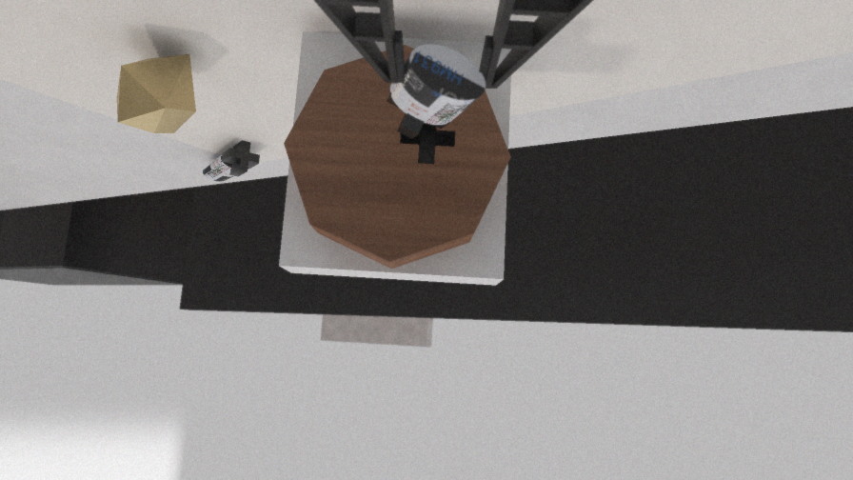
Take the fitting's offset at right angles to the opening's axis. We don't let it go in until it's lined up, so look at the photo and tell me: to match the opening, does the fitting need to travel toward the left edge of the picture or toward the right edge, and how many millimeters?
Toward the right edge, 4.7 mm

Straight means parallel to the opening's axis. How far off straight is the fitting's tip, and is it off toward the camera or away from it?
14.9°, away from the camera

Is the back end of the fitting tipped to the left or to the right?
right

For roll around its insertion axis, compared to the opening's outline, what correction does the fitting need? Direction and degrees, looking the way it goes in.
Counterclockwise 21.1°

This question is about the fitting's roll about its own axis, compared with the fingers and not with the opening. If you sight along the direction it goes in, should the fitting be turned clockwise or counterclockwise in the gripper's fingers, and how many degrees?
Counterclockwise, 22.3 degrees

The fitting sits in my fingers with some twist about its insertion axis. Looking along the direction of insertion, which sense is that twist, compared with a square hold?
Clockwise

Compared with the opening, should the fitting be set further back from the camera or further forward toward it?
Further forward

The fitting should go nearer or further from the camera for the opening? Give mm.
Nearer, 2.2 mm.

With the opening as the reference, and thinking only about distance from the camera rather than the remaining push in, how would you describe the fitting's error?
Further from the camera than the target
